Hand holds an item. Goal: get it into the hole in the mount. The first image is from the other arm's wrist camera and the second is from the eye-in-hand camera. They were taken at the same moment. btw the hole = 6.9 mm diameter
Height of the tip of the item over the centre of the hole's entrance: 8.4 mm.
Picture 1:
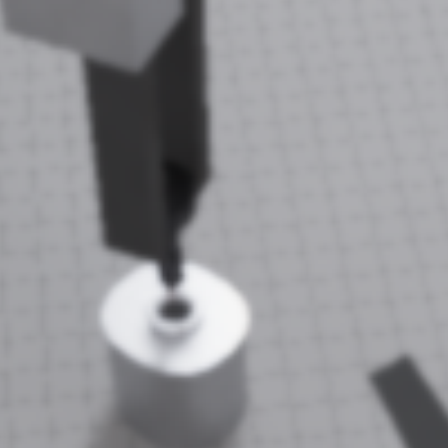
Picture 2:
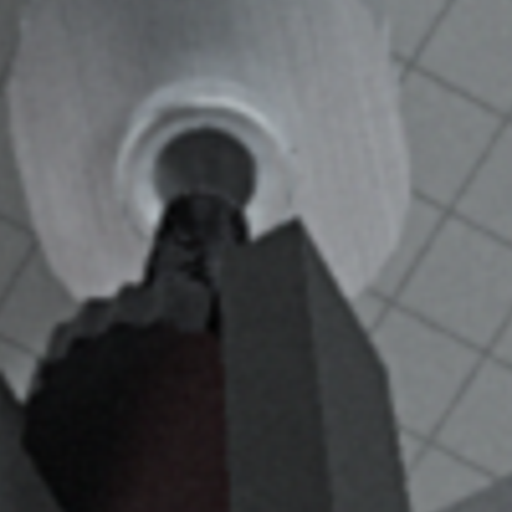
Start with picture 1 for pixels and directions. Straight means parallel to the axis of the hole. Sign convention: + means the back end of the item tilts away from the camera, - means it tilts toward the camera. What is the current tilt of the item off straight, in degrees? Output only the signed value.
-5.3
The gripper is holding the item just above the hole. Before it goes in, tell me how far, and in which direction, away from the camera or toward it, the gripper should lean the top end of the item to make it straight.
5.3 degrees, away from the camera
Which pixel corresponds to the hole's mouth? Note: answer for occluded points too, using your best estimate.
(174, 307)
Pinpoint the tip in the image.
(172, 279)
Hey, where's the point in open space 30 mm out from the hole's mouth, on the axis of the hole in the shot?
(165, 201)
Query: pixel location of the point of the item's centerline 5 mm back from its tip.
(169, 264)
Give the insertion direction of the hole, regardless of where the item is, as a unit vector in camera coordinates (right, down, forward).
[0.02, 0.59, 0.80]
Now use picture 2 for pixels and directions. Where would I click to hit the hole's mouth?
(205, 182)
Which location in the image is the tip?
(204, 229)
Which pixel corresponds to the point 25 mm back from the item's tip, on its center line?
(158, 417)
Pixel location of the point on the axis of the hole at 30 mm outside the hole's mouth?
(201, 370)
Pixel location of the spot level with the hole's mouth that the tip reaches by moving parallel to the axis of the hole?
(205, 182)
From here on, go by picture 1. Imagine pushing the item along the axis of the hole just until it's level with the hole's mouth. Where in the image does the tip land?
(174, 307)
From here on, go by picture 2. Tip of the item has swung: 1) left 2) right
2
